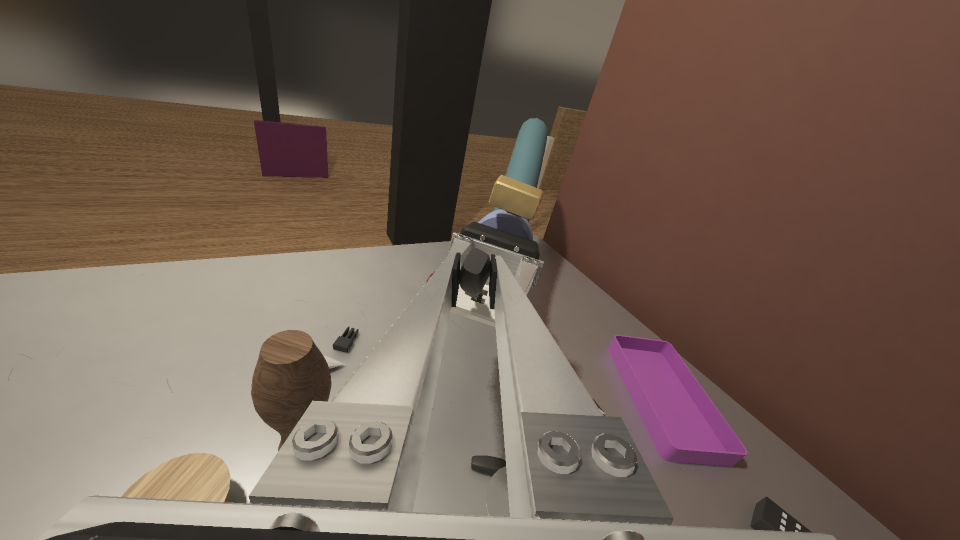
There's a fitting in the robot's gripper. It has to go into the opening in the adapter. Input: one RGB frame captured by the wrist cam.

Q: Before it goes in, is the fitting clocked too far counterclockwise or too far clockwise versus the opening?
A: clockwise
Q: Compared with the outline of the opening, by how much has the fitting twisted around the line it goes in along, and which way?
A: Clockwise, 7°.
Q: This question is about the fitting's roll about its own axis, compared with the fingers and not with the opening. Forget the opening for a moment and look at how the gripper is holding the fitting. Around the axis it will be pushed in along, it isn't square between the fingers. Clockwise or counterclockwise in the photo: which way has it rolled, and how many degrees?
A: clockwise, 23 degrees
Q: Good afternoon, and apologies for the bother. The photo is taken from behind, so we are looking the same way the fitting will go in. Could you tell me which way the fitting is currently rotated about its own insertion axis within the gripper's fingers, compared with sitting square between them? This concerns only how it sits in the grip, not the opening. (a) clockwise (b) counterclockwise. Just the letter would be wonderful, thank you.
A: a
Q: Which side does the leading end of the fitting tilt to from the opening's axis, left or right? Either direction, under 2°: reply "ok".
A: ok
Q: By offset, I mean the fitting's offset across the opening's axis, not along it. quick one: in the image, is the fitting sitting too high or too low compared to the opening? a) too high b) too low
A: a
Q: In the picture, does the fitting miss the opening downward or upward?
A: It misses upward in the picture.
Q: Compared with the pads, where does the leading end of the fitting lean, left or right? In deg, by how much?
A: 0°
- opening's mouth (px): [479, 295]
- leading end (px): [473, 291]
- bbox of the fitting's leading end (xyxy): [465, 282, 482, 299]
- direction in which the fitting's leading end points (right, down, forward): [-0.02, 0.29, 0.96]
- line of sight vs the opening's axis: 11°
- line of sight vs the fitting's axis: 12°
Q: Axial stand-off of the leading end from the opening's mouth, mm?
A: Unclear when looking along the axis: about 0 to 12 mm. A look from the side would help.
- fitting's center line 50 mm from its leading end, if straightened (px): [475, 266]
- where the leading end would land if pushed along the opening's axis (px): [473, 294]
